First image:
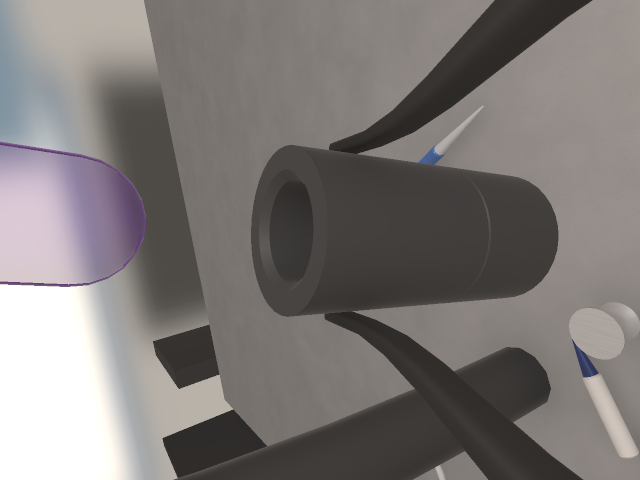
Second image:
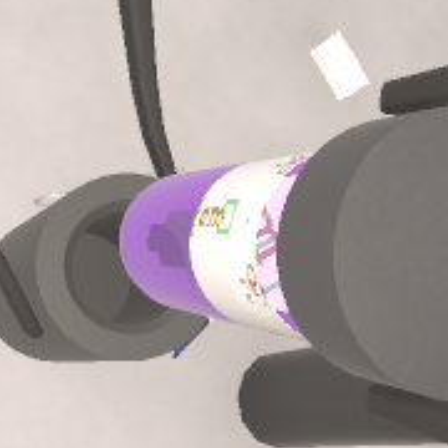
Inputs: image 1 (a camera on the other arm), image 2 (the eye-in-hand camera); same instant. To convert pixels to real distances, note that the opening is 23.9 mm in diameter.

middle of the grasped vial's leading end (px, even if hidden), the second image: (170, 240)
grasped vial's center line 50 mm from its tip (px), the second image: (270, 244)
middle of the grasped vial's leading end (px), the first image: (144, 227)
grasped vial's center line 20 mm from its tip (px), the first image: (16, 214)
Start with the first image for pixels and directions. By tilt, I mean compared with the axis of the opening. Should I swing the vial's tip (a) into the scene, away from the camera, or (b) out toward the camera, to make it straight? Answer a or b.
a
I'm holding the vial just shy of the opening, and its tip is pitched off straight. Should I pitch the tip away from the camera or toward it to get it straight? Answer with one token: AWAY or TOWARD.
AWAY
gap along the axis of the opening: 30.0 mm
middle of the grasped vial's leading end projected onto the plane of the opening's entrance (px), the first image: (287, 231)
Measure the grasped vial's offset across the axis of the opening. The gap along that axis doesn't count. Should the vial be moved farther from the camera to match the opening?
Yes
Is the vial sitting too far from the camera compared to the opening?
No
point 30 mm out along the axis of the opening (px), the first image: (142, 227)
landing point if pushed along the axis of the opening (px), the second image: (126, 255)
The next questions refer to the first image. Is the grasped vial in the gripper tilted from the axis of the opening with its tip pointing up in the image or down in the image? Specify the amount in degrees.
down, 4°
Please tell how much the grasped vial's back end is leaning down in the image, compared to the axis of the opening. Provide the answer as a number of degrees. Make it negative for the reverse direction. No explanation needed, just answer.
-4
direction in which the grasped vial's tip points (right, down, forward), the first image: [0.90, 0.09, 0.43]
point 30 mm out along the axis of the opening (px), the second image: (177, 253)
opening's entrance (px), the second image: (132, 266)
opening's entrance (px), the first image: (282, 230)
